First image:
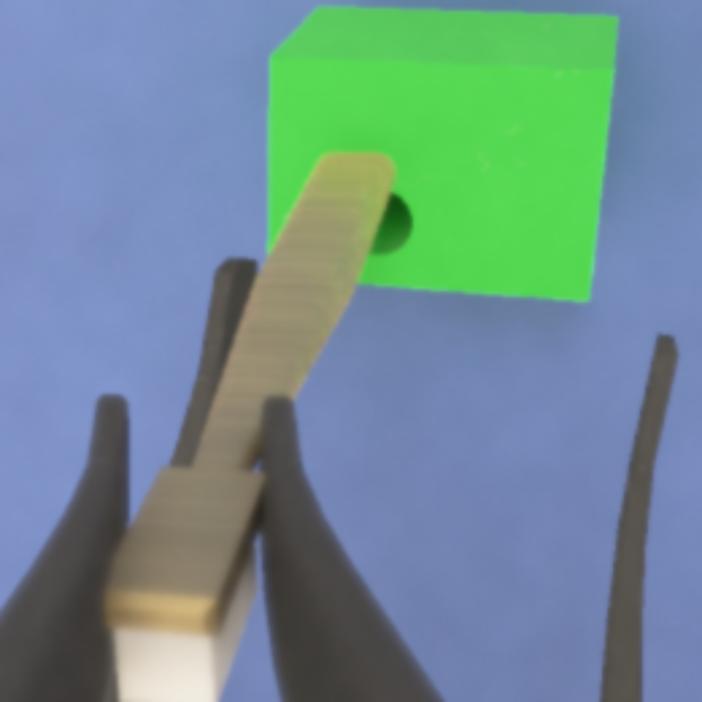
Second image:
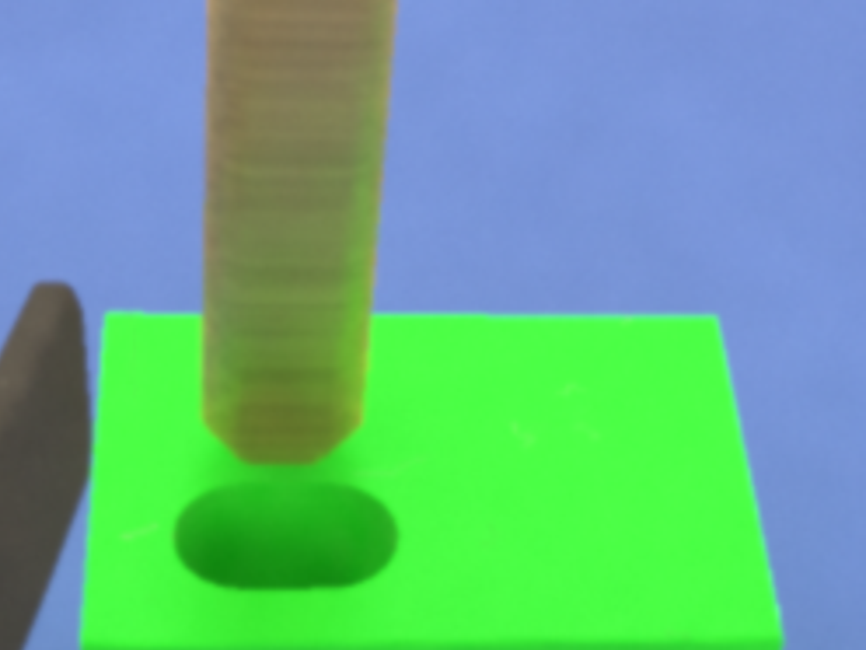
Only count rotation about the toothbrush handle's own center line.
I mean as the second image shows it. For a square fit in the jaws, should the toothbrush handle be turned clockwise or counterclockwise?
Clockwise
